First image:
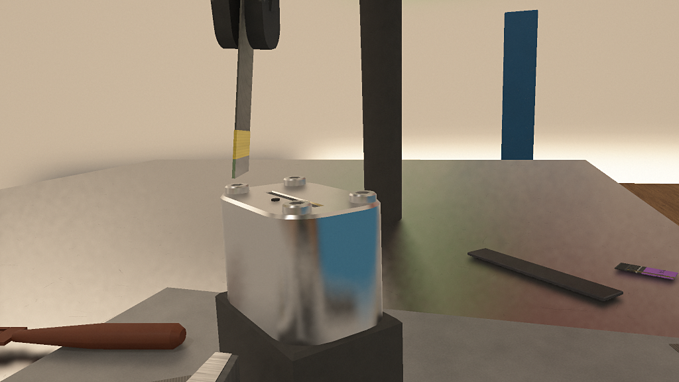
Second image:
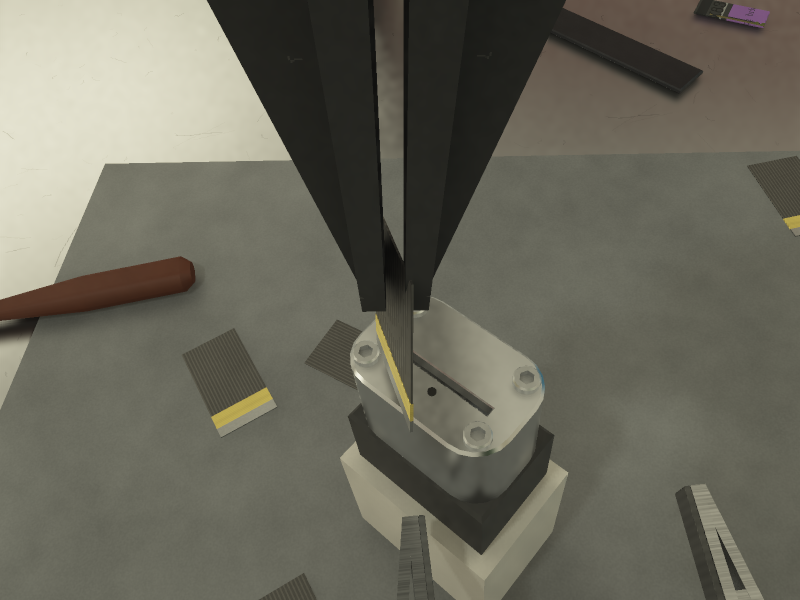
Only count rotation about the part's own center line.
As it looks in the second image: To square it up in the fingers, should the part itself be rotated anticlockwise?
No
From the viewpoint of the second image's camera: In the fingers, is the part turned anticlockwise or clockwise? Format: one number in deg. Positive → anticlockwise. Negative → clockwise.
16
